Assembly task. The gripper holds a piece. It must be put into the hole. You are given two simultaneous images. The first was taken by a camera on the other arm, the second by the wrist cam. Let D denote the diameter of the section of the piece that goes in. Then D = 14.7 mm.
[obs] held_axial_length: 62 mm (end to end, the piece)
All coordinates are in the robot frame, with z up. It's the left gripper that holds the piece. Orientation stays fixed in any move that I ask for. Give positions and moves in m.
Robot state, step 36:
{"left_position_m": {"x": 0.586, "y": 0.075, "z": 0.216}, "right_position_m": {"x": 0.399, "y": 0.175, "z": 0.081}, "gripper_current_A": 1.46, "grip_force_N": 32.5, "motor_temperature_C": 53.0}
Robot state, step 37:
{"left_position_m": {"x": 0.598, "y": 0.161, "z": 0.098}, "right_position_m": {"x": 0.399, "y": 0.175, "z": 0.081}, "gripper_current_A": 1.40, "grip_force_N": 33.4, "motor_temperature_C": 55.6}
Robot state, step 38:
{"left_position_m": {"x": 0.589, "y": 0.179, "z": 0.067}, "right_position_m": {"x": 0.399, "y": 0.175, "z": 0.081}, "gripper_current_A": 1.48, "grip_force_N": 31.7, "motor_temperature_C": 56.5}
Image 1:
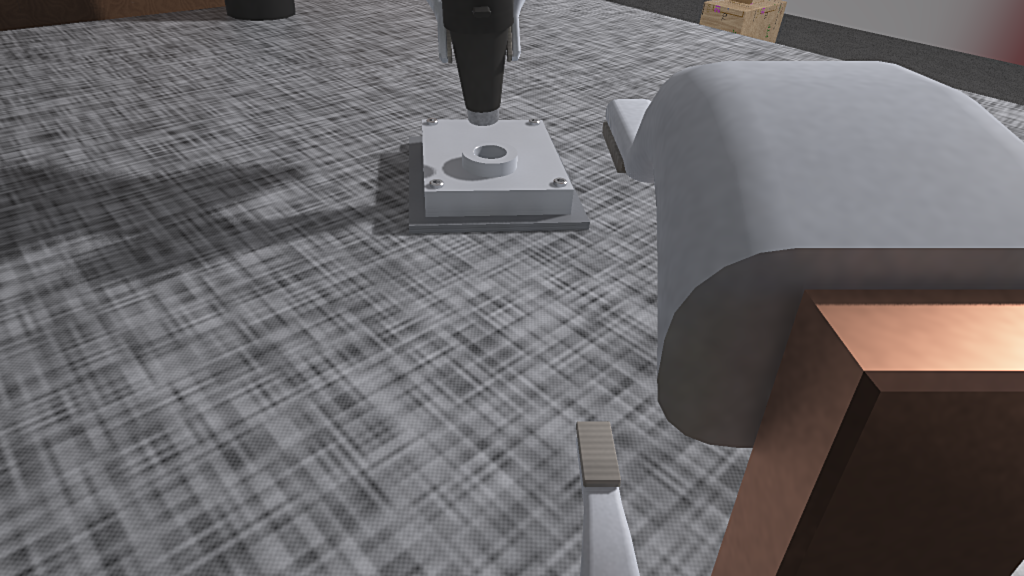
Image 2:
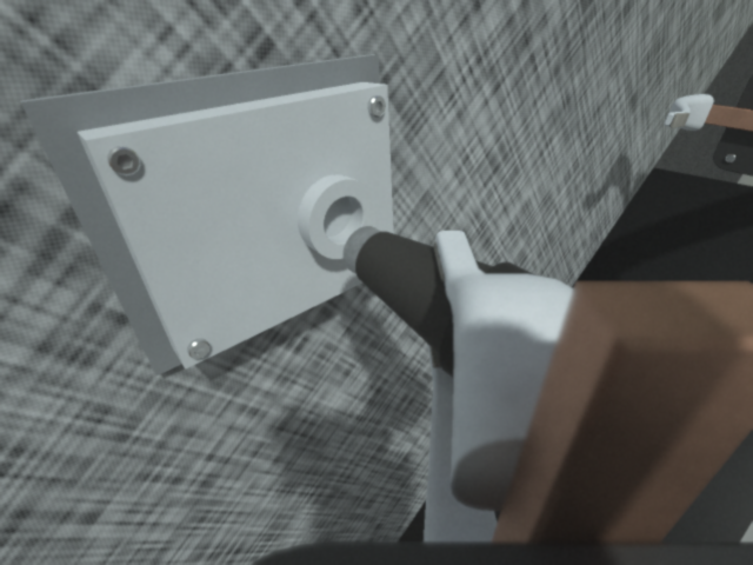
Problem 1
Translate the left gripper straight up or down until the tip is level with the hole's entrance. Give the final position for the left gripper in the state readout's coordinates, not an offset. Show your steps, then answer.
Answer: Now at {"x": 0.589, "y": 0.179, "z": 0.067}
Move by {"x": 0.000, "y": 0.000, "z": -0.014}
x: 0.589 + 0.000 = 0.589
y: 0.179 + 0.000 = 0.179
z: 0.067 - 0.014 = 0.053
Final answer: {"x": 0.589, "y": 0.179, "z": 0.053}
